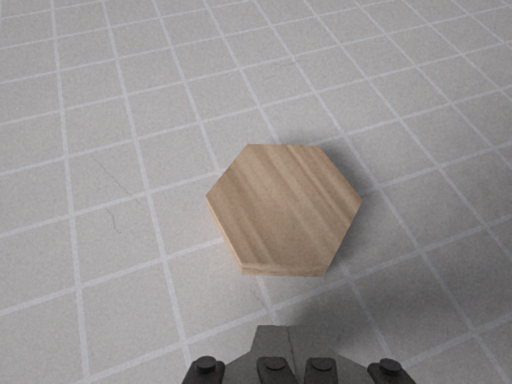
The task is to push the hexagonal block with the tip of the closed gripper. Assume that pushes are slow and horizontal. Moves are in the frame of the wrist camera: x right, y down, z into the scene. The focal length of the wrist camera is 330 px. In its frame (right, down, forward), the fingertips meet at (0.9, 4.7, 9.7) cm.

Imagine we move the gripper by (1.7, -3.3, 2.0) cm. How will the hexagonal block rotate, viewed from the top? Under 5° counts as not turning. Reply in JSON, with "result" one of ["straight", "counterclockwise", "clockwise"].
{"result": "counterclockwise"}

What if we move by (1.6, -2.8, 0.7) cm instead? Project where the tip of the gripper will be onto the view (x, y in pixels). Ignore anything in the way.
(336, 250)
